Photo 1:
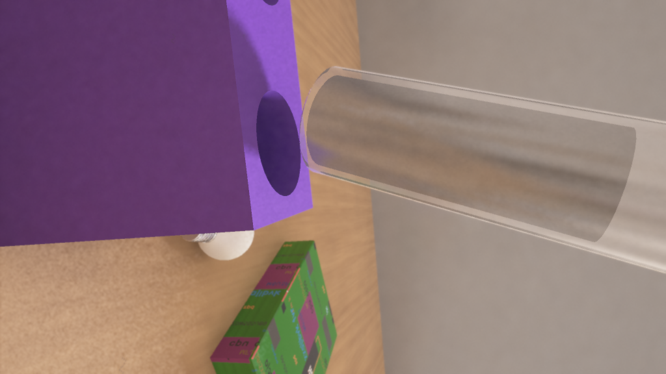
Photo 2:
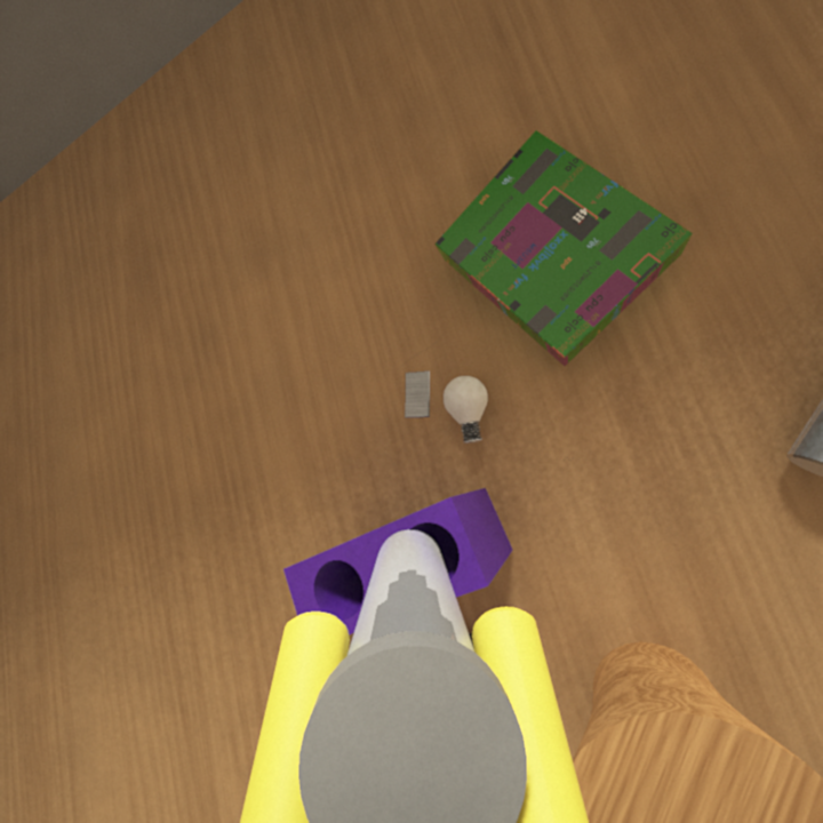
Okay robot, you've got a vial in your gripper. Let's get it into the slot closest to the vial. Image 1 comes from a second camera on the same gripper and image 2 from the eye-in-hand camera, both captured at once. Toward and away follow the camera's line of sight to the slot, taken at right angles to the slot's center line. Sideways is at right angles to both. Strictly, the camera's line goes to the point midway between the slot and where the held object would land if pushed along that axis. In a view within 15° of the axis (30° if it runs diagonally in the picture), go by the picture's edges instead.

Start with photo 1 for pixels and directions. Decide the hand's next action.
Swing the vial's tail end 19° up in the image and 12° farther from the camera, pivoting on its tip. Shift the vial 5 mm down in the image and 1 mm closer to the camera. Then slide it straight in.
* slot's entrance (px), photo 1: [281, 143]
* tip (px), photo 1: [325, 120]
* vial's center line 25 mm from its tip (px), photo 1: [417, 141]
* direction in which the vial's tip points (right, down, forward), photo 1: [-0.88, -0.27, 0.39]
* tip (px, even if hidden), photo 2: [409, 562]
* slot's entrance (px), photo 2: [429, 554]
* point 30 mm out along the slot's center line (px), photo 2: [403, 570]
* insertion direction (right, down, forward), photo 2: [0.36, 0.10, 0.93]
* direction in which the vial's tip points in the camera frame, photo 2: [-0.02, 0.10, 1.00]
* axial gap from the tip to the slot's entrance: 13 mm
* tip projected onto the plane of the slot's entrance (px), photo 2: [419, 556]
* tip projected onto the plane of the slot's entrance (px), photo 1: [280, 126]
